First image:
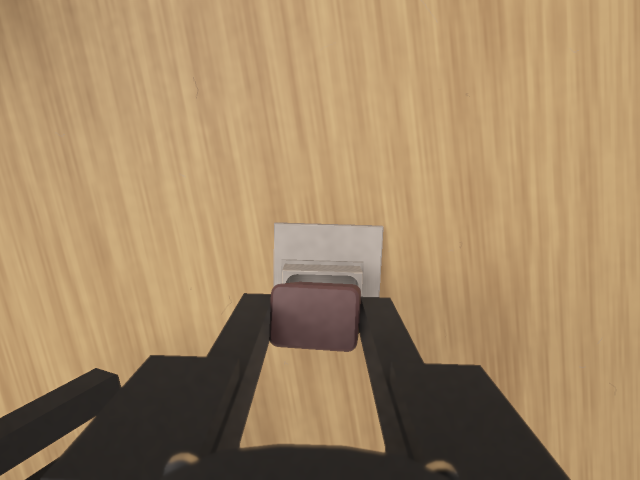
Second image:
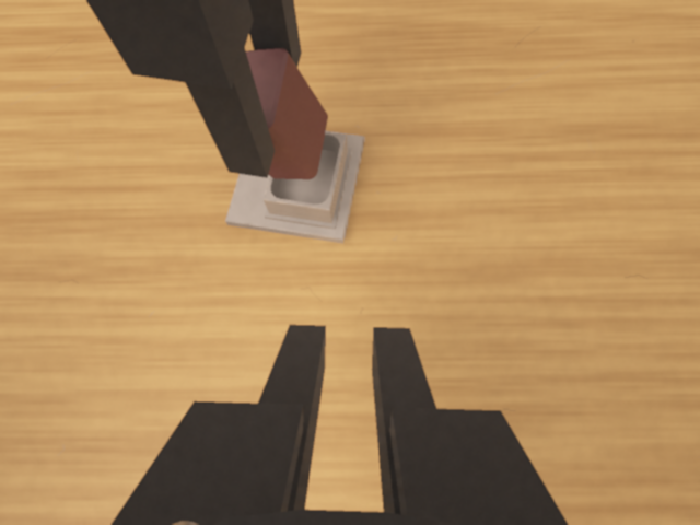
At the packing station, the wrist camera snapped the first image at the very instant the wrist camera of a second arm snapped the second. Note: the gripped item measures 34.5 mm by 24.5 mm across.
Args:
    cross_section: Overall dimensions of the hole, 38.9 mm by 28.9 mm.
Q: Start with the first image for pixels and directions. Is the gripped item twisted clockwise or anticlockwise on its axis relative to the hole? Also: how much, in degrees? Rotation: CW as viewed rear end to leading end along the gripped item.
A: 0°
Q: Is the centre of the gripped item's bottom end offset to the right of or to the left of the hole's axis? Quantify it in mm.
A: 2.0 mm right
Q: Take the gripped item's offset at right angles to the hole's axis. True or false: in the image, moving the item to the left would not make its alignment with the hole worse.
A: True
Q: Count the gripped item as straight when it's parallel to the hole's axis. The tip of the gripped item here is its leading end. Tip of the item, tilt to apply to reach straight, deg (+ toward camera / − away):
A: 15°
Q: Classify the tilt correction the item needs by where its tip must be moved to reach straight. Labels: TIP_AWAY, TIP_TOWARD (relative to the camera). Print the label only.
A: TIP_TOWARD
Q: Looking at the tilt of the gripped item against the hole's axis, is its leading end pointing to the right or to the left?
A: Right
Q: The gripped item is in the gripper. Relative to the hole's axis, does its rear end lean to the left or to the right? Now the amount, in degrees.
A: 6° left
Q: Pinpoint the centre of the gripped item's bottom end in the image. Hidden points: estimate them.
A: x=325, y=307
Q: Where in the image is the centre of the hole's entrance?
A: x=321, y=301
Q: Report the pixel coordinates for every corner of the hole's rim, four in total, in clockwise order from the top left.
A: x=285, y=273, x=359, y=276, x=356, y=327, x=284, y=325
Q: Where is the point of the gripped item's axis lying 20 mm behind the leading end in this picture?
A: x=321, y=311
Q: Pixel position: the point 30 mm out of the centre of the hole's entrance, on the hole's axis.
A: x=321, y=322
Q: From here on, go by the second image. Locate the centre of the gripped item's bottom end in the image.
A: x=299, y=145
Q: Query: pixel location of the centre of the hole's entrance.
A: x=305, y=166
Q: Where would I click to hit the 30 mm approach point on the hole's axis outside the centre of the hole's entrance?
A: x=297, y=129
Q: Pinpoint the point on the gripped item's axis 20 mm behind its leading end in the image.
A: x=280, y=123
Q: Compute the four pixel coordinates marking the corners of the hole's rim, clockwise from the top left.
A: x=286, y=128, x=342, y=136, x=326, y=205, x=267, y=196
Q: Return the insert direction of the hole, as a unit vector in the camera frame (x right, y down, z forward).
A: [0.04, 0.34, 0.94]
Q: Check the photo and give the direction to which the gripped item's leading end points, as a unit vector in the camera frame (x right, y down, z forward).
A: [0.30, 0.25, 0.92]
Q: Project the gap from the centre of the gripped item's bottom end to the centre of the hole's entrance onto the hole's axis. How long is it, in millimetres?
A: 14.5 mm
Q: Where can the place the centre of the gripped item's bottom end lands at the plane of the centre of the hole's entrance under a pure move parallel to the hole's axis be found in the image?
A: x=303, y=162
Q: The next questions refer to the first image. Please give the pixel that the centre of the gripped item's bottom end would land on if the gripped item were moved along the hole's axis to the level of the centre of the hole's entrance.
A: x=325, y=298
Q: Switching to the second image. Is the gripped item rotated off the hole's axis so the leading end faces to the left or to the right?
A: Right
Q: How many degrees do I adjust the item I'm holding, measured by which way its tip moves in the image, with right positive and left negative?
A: -16°
